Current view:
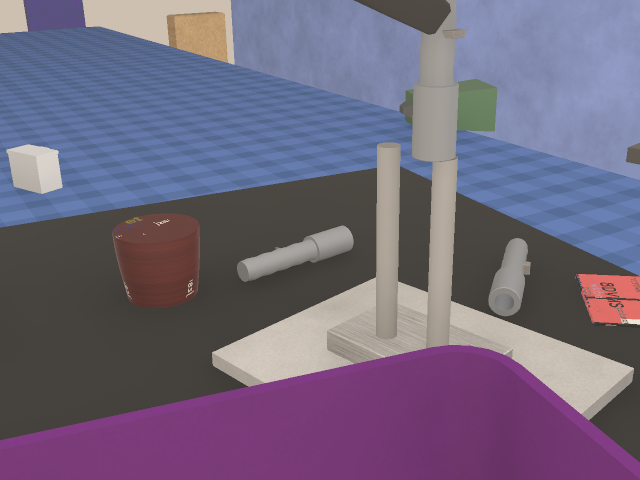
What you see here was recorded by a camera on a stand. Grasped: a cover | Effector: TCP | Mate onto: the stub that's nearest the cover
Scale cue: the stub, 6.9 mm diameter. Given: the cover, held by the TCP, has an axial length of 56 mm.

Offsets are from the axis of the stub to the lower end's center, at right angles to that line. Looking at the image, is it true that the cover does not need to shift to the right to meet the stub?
No
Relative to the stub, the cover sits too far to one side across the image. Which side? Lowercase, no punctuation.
left
